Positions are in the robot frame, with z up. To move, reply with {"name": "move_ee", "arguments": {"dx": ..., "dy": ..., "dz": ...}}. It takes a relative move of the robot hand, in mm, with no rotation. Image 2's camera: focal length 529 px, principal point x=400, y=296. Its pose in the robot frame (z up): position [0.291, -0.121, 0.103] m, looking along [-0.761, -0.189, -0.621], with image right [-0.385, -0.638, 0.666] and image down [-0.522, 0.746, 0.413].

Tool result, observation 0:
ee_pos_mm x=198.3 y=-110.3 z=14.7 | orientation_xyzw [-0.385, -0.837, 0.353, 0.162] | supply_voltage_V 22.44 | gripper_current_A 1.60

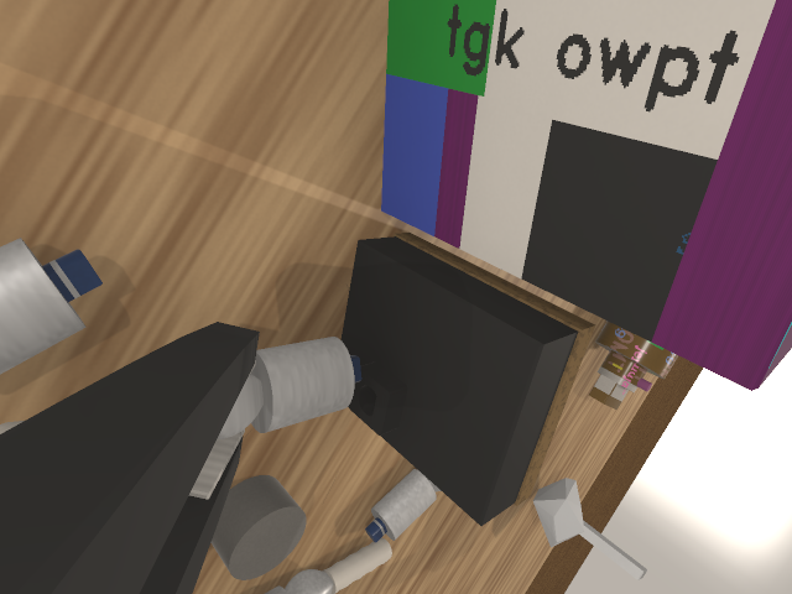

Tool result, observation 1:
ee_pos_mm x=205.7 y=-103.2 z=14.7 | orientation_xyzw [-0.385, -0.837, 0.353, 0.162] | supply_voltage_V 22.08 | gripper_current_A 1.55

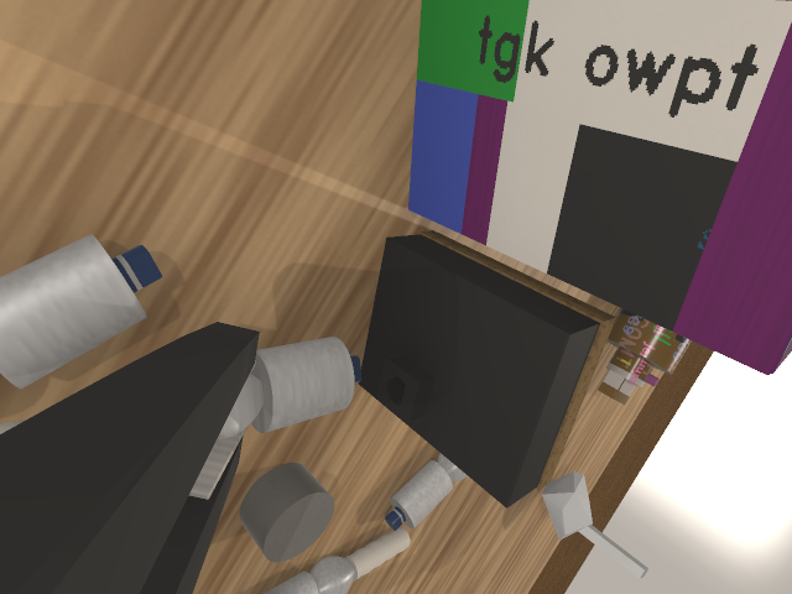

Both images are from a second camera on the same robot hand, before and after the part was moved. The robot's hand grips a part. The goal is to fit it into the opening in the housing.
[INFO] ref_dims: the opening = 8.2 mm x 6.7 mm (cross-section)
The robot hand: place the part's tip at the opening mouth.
{"name": "move_ee", "arguments": {"dx": -12.4, "dy": -2.8, "dz": 6.2}}
